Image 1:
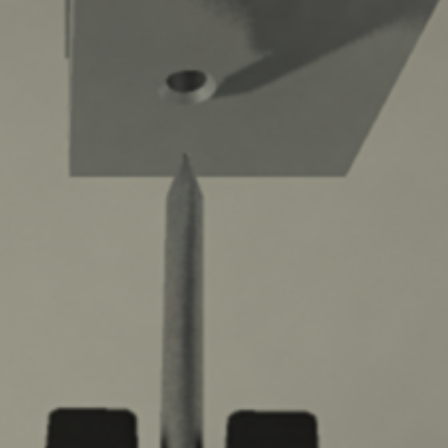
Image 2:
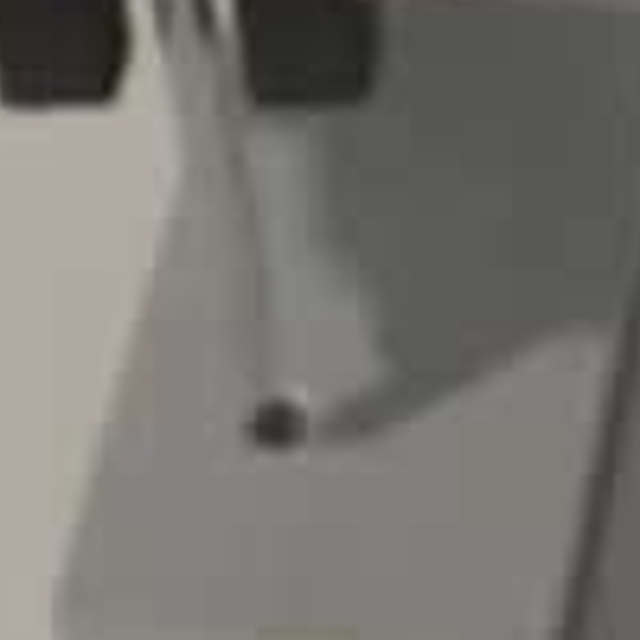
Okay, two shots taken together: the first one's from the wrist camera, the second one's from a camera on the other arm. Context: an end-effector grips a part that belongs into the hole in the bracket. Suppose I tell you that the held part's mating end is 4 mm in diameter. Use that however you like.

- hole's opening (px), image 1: (187,88)
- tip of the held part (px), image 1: (185,155)
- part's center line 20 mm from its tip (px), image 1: (183,314)
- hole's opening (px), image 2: (278,417)
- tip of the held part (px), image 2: (259,404)
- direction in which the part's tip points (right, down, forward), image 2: [0.13, 0.76, 0.64]
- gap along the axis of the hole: 6.2 mm
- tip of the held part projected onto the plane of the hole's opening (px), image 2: (266,453)
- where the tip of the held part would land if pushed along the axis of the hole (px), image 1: (181,105)
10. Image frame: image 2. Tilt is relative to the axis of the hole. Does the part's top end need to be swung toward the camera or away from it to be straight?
The top end needs to be swung toward the camera.
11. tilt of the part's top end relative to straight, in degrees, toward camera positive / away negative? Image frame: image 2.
-11°
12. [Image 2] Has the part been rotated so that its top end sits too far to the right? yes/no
no
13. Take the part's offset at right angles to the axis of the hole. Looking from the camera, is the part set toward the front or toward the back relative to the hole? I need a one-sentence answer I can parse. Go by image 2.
It is set toward the front.
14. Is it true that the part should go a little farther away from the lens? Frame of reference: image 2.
Yes
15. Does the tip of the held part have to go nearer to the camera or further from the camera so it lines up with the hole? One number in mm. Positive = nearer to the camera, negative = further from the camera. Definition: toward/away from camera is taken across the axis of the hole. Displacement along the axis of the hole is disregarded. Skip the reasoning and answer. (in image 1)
3.1
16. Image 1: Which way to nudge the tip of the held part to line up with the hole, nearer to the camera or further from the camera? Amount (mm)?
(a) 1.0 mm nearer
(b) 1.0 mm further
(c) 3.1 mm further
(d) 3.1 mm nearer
d
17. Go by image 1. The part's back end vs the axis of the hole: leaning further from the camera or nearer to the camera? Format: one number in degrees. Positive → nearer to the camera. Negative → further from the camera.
10
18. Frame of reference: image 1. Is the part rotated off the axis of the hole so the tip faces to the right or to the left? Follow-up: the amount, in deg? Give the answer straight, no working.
4° right
